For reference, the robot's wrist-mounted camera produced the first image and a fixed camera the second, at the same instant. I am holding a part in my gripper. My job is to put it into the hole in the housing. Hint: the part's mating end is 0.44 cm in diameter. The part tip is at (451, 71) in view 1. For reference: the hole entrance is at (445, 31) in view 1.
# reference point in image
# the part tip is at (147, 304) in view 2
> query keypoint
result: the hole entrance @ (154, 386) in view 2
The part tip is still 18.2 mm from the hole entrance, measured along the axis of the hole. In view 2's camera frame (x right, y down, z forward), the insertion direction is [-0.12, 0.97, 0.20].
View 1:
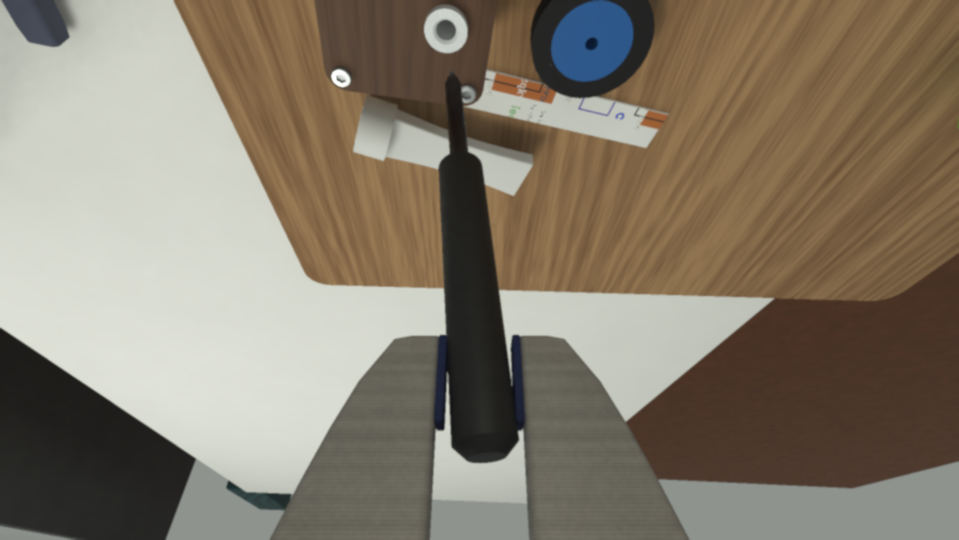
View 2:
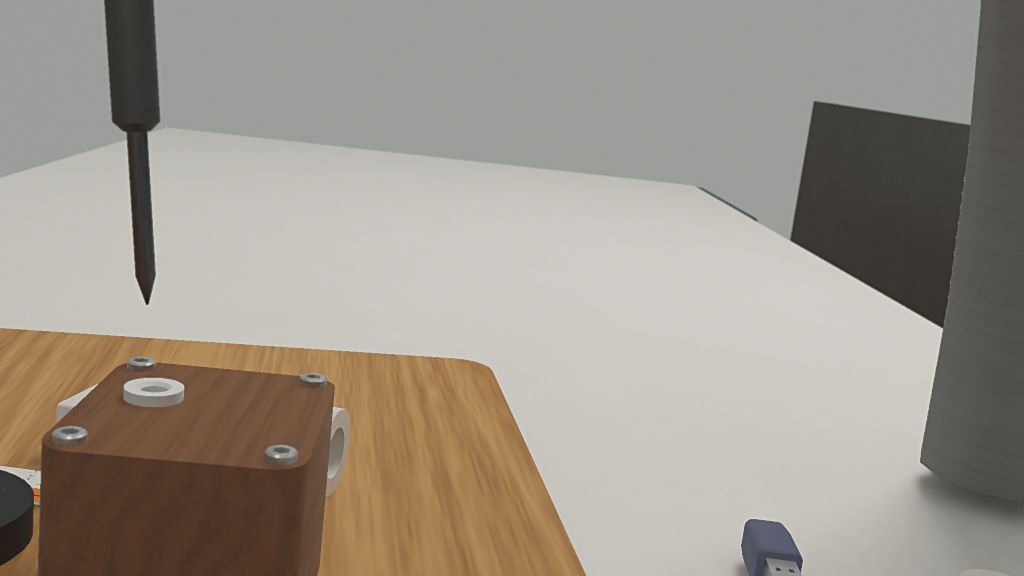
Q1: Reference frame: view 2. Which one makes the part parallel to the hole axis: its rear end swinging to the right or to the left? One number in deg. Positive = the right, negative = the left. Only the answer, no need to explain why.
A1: 6

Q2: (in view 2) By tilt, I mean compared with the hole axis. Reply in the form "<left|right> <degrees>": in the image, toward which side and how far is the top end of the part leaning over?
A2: left 6

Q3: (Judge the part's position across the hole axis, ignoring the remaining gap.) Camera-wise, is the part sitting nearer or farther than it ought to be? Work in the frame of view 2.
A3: farther

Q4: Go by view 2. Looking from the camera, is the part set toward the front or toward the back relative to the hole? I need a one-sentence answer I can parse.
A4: It is set toward the back.

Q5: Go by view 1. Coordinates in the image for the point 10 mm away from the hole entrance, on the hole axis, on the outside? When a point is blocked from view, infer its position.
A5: (443, 48)

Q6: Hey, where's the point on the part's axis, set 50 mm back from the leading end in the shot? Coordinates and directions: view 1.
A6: (463, 200)

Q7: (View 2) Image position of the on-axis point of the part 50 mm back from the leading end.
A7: (133, 74)

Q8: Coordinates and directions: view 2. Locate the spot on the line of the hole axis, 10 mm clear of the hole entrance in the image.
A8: (156, 343)

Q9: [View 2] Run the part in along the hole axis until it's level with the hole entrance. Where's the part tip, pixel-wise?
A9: (143, 383)

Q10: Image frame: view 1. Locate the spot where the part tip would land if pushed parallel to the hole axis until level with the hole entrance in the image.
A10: (454, 39)

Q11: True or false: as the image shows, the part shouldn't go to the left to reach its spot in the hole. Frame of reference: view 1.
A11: False

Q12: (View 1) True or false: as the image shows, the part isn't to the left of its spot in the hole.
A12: True

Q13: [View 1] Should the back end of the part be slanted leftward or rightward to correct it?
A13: It should be slanted leftward.

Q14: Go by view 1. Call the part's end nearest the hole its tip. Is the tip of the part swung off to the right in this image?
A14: No.
